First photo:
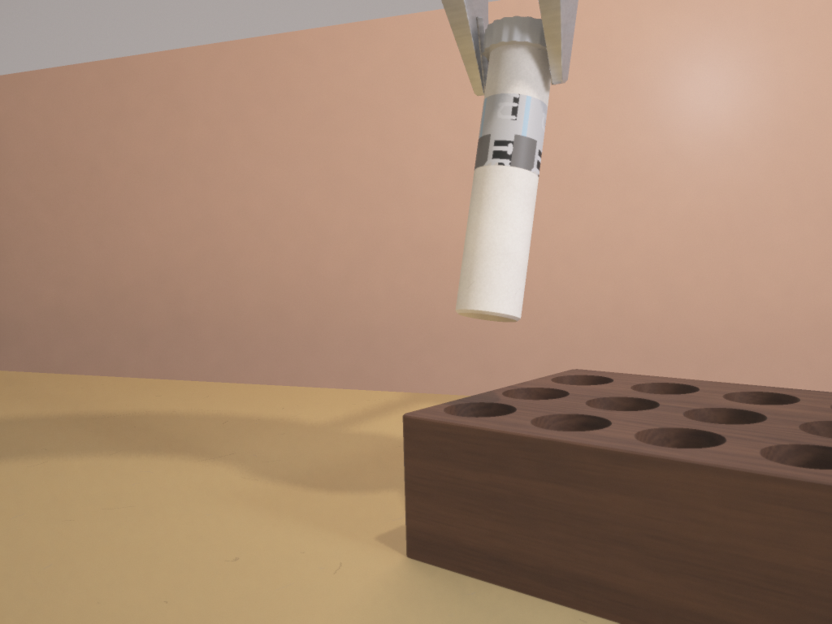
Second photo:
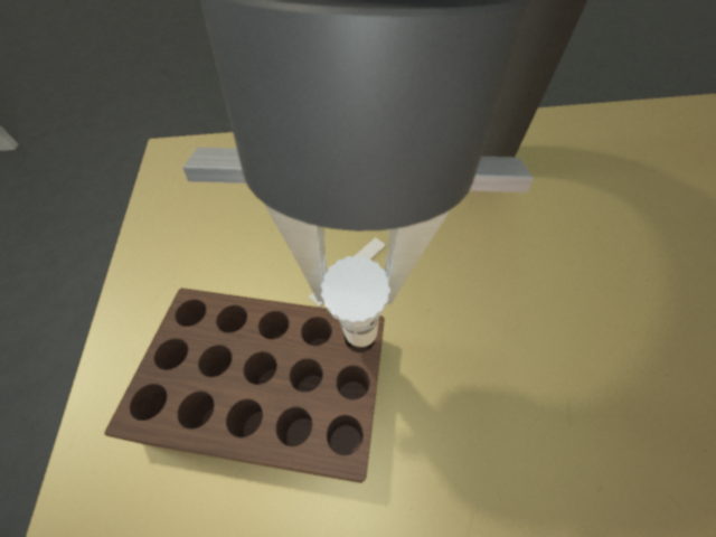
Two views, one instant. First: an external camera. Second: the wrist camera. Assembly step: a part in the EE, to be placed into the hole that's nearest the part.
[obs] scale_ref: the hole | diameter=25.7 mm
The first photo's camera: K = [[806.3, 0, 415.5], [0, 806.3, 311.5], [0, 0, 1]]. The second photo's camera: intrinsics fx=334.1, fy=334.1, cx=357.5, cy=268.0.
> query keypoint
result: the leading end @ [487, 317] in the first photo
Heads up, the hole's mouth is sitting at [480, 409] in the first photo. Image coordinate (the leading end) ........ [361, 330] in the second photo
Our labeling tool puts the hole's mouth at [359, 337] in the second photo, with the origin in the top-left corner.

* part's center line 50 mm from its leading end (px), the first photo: [505, 180]
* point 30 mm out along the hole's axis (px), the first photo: [478, 324]
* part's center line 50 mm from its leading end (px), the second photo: [359, 315]
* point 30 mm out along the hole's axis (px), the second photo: [360, 321]
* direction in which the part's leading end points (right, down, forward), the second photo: [0.03, 0.34, 0.94]
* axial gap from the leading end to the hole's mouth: 31.7 mm
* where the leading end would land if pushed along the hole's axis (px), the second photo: [360, 346]
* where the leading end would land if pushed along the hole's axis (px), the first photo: [489, 405]

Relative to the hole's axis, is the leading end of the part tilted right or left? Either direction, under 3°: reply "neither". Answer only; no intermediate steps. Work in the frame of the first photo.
left

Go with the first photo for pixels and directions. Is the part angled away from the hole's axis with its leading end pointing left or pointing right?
left

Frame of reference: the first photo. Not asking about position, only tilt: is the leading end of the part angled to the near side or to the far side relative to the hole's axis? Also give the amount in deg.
near side, 11°

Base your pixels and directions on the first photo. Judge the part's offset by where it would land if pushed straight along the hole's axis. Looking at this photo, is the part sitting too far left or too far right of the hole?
It's sitting too far right.

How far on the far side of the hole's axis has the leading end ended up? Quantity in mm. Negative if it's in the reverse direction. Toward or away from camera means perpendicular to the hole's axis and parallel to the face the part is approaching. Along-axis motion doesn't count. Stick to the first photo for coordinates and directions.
6.7
